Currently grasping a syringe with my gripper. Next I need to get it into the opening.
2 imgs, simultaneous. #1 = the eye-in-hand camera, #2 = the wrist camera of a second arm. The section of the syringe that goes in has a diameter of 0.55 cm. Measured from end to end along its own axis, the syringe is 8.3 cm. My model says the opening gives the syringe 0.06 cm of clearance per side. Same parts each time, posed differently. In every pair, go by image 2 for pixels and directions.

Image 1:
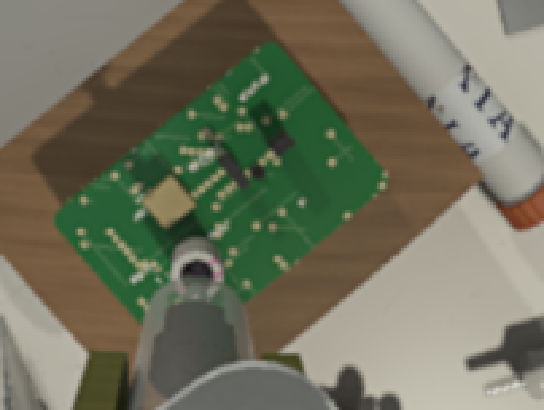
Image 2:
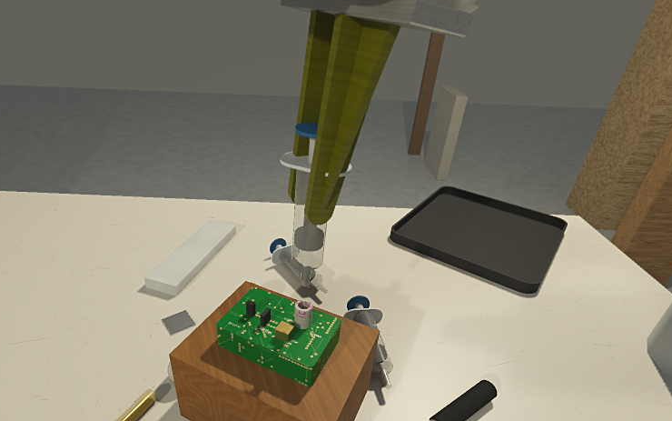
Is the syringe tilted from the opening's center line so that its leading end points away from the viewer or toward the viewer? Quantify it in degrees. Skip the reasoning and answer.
0°
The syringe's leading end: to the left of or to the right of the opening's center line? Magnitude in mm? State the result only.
left, 0.1 mm
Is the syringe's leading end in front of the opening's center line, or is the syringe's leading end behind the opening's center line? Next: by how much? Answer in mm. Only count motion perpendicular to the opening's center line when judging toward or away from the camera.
in front, 0.2 mm
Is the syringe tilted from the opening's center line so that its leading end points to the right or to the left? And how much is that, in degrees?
left, 1°
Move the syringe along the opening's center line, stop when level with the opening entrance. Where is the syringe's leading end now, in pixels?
(303, 305)
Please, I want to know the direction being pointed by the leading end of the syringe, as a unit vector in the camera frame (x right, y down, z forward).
[-0.05, 0.84, 0.54]

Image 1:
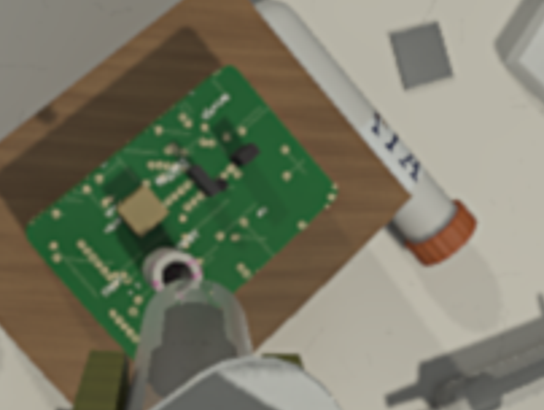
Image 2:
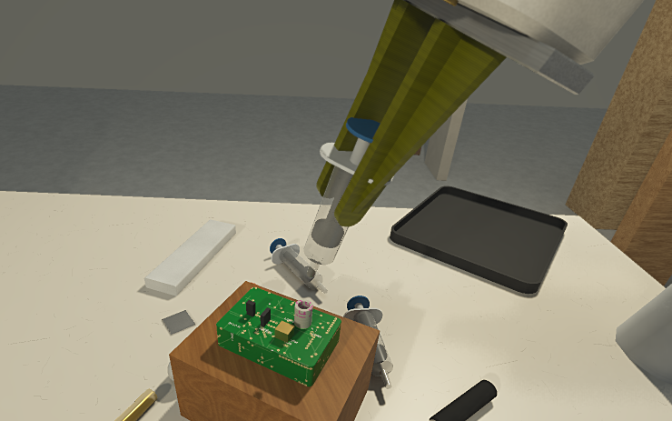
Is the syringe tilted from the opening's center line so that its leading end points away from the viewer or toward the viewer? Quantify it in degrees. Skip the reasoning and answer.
away, 7°
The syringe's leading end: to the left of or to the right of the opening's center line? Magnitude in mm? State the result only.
right, 2.4 mm
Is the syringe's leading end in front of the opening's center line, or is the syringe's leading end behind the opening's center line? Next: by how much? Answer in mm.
in front, 0.1 mm
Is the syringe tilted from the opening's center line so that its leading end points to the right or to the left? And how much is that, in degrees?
left, 14°
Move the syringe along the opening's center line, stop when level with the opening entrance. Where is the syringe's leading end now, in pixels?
(308, 305)
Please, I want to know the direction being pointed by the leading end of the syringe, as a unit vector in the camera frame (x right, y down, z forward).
[-0.25, 0.73, 0.63]

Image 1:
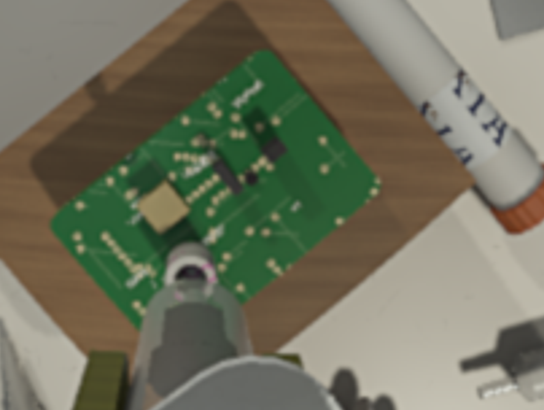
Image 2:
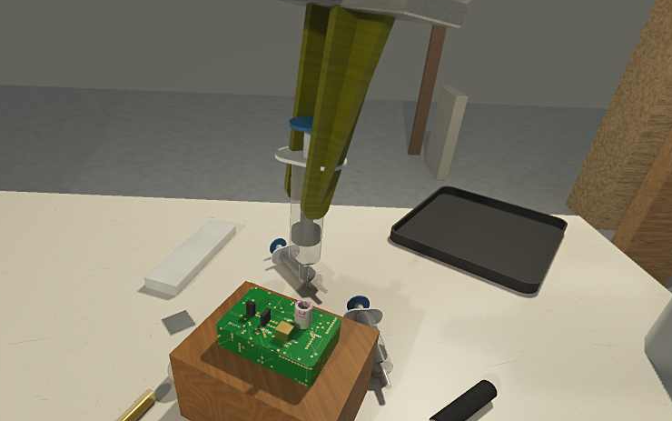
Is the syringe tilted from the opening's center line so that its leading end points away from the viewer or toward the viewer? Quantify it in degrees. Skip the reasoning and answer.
0°
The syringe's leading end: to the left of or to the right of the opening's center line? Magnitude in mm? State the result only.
left, 1.2 mm
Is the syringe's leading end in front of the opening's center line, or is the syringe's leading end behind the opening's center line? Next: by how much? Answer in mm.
behind, 0.3 mm
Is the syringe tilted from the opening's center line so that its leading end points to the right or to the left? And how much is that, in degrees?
0°
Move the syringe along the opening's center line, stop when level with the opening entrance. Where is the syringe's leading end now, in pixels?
(301, 304)
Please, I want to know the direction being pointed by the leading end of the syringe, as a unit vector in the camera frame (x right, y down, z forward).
[-0.03, 0.84, 0.54]

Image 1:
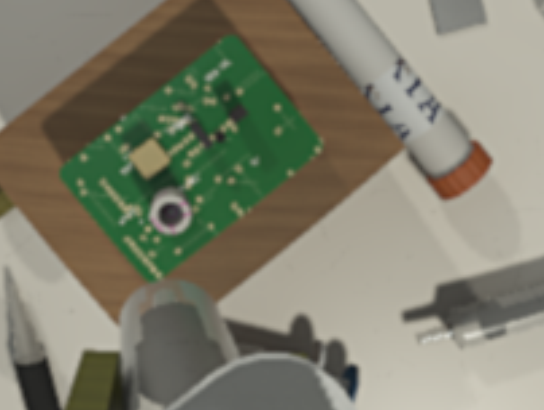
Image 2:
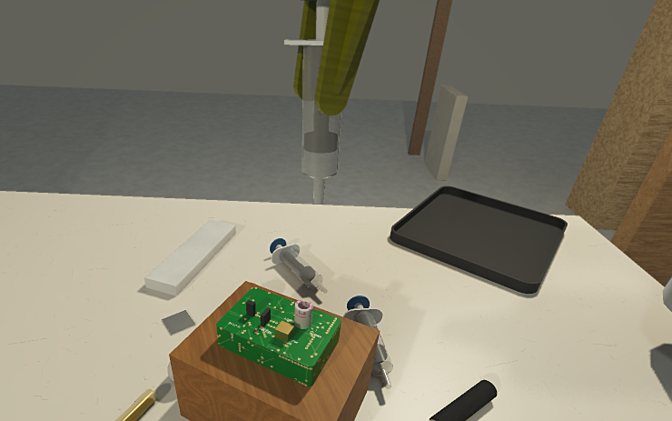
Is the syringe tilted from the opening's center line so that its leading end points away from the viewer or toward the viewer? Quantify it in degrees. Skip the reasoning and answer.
toward, 4°
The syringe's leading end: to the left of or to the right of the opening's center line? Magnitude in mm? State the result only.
right, 3.9 mm
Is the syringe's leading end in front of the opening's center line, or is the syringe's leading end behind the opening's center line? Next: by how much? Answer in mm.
behind, 1.5 mm
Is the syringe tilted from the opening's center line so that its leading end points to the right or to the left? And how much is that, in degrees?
right, 2°
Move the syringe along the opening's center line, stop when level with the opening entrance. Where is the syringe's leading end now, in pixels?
(311, 304)
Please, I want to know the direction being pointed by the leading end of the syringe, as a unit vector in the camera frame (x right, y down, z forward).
[0.00, 0.88, 0.48]

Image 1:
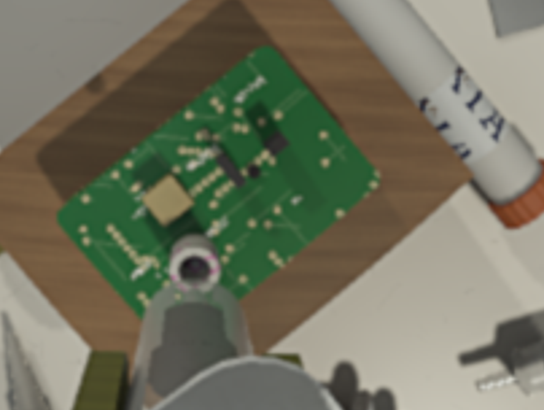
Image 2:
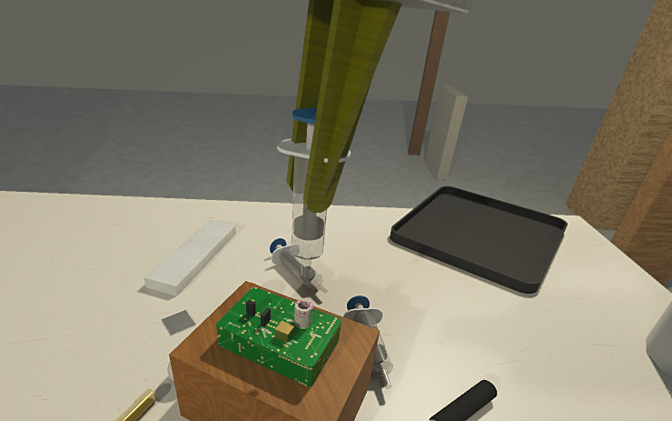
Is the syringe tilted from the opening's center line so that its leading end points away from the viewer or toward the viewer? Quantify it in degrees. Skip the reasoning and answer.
0°
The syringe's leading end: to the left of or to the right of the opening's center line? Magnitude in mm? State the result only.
0.0 mm
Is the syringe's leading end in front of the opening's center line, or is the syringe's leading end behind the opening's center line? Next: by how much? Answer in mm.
0.0 mm
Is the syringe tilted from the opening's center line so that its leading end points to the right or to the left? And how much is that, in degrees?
0°
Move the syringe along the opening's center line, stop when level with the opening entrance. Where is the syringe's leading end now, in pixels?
(303, 305)
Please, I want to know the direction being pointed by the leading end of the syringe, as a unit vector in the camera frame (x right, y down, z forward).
[-0.03, 0.84, 0.54]
